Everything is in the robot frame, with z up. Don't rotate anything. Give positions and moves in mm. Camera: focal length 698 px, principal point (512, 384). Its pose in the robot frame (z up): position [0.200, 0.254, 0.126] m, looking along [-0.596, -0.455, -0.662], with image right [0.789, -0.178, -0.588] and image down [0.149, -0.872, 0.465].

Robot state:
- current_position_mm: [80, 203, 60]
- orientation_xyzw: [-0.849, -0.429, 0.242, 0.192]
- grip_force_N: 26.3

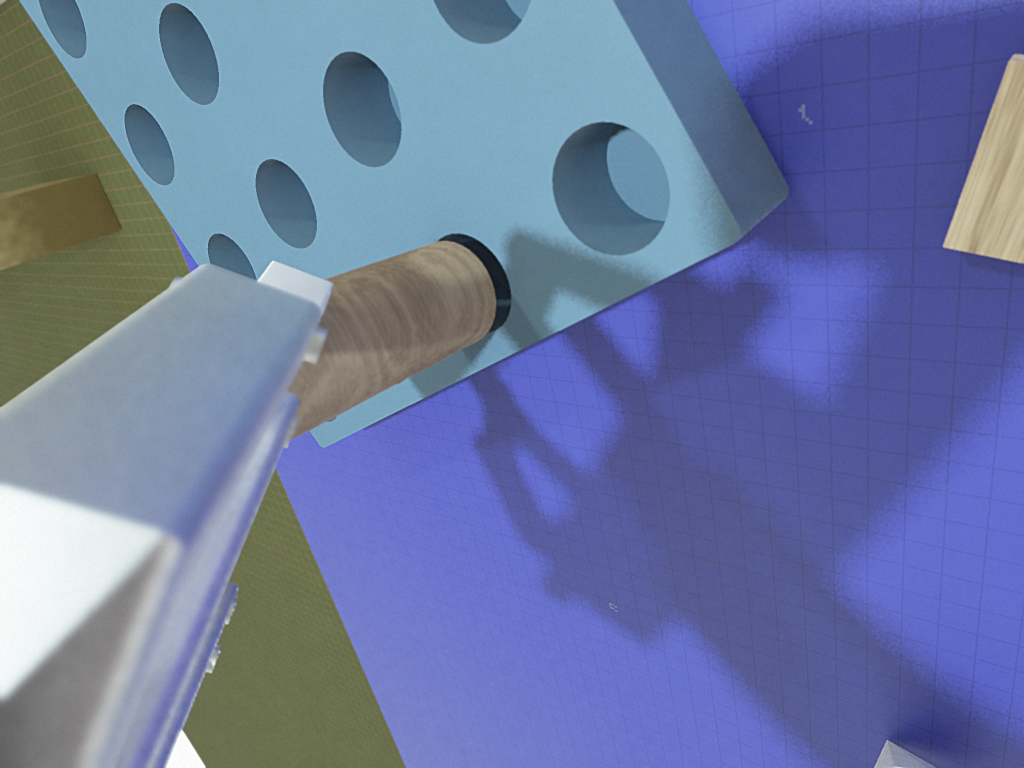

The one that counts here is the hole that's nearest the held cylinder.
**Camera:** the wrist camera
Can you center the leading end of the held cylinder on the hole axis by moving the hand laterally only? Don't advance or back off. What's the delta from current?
[2, 1, 0]

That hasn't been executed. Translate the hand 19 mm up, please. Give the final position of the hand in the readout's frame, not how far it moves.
[80, 203, 79]
